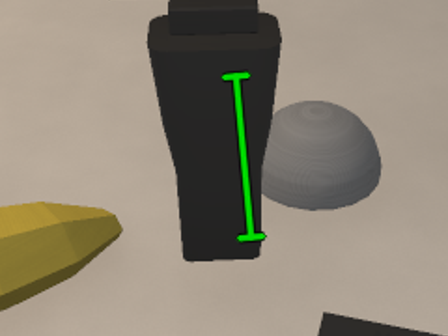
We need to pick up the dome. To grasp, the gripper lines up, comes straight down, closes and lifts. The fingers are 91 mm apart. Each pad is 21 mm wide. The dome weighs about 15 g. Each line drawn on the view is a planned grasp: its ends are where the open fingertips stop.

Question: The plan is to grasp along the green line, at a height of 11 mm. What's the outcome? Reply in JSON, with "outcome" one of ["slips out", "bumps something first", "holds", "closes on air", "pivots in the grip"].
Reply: {"outcome": "slips out"}
